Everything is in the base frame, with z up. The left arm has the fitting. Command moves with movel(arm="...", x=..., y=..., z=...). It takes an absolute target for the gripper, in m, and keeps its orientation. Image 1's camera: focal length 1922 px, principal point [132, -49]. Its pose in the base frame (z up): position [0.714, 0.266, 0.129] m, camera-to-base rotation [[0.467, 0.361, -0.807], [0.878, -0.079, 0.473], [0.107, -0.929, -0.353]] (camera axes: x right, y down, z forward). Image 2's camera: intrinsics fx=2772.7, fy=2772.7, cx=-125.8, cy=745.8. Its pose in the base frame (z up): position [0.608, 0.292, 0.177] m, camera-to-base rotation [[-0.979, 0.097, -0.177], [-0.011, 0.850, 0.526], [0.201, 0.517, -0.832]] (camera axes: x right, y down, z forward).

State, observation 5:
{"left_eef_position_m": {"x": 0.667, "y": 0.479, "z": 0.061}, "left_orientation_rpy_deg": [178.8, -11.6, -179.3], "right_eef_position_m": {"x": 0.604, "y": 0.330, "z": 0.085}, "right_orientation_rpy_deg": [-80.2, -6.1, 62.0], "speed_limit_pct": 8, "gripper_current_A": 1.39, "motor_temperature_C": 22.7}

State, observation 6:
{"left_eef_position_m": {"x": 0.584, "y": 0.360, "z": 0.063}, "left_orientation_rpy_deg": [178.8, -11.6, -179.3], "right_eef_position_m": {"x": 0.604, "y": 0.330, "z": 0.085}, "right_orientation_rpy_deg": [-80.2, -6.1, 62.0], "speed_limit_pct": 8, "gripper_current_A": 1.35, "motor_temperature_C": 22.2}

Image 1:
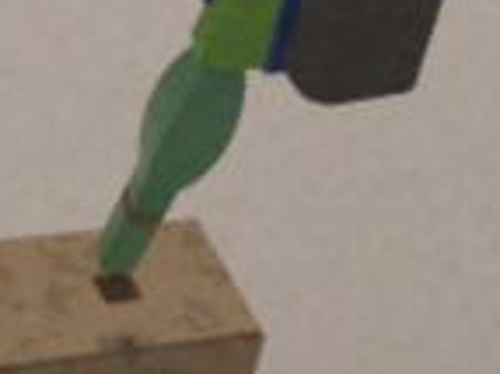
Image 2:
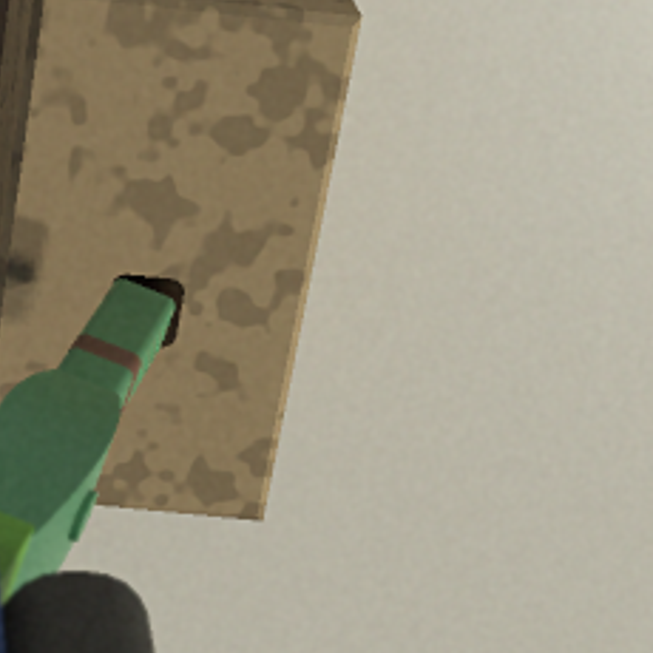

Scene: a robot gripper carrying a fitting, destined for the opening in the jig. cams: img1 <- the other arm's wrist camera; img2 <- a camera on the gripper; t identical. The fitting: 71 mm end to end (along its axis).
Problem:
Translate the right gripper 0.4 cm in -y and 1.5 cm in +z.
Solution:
movel(arm="right", x=0.604, y=0.326, z=0.100)
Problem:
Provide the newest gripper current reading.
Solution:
1.35 A
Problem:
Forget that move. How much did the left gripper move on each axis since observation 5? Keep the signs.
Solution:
{"x": -0.083, "y": -0.119, "z": 0.002}
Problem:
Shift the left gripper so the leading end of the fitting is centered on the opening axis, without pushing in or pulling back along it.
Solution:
movel(arm="left", x=0.583, y=0.362, z=0.063)
